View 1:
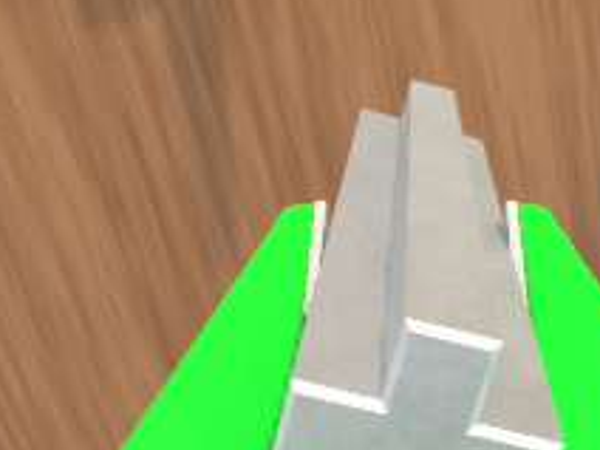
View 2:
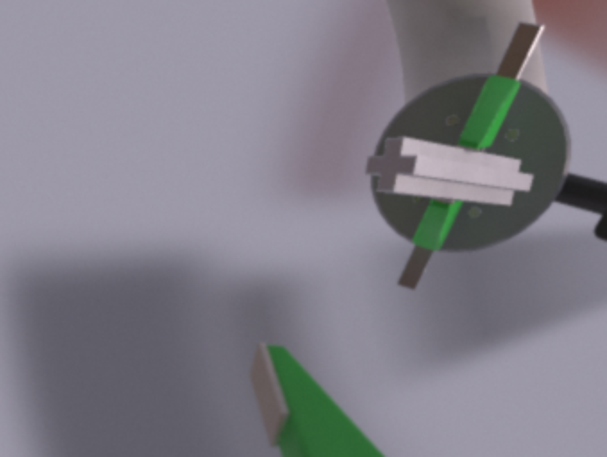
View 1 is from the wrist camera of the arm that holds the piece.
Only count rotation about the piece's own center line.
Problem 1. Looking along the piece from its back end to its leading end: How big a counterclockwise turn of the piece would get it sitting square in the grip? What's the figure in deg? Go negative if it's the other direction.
15

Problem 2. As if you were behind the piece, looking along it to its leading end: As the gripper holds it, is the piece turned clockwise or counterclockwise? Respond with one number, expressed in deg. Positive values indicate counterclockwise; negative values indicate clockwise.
-15

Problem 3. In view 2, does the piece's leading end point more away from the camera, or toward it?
toward
